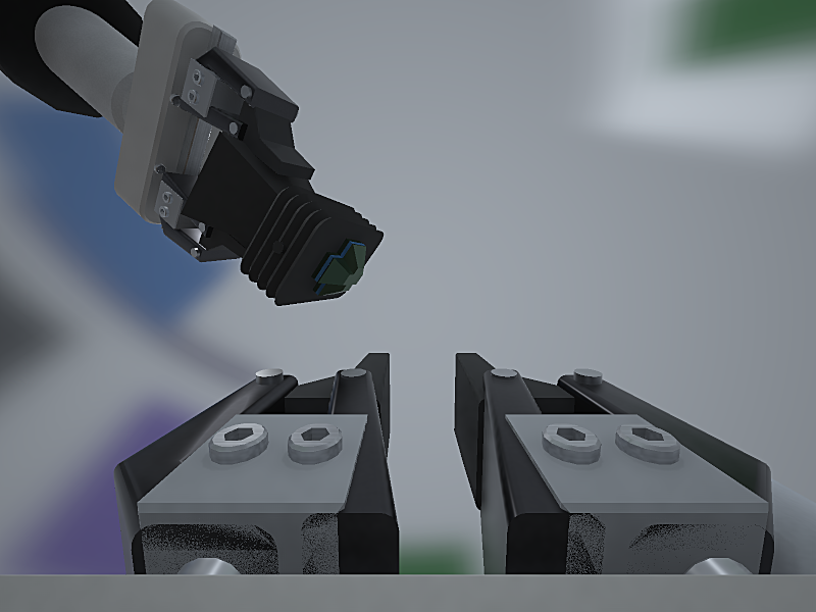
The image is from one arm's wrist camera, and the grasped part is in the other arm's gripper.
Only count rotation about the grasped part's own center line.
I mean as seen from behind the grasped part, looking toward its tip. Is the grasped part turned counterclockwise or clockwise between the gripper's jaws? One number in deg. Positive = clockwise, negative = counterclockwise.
-8.8

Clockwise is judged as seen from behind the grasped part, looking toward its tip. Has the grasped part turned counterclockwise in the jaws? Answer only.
yes

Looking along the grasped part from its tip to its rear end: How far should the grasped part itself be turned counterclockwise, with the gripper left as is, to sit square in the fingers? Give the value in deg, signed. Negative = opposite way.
8.8

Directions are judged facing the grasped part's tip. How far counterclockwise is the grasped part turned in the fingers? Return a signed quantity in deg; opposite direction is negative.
-8.8
